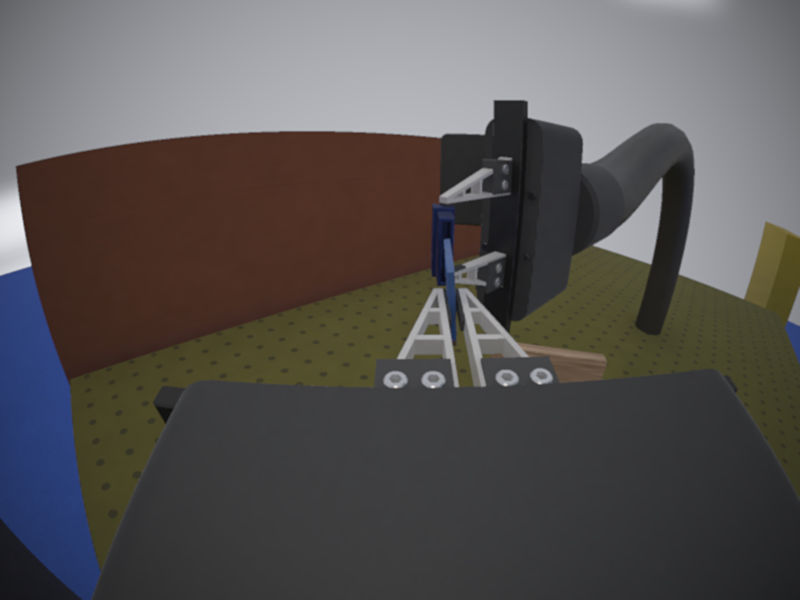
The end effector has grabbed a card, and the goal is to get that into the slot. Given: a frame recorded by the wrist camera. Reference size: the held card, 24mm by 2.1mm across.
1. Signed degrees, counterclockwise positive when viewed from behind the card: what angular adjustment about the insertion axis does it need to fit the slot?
-5

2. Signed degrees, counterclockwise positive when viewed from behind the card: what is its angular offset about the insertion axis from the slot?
+5

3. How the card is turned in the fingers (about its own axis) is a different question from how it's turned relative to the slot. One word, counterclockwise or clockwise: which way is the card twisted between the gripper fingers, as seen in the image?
counterclockwise

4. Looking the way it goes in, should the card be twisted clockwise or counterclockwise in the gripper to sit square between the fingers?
It should be twisted clockwise in the gripper.

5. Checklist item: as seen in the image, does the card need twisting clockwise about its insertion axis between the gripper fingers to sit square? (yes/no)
Yes

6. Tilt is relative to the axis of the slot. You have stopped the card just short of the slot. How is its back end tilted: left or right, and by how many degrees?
Left, 3°

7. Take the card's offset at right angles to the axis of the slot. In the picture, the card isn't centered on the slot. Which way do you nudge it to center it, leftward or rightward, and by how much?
Rightward, 0.9 mm

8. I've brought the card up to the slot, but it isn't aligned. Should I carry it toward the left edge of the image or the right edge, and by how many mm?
The right edge, 0.9 mm

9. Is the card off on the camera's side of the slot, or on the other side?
the other side

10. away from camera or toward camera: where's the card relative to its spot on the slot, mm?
away from camera, 2.7 mm
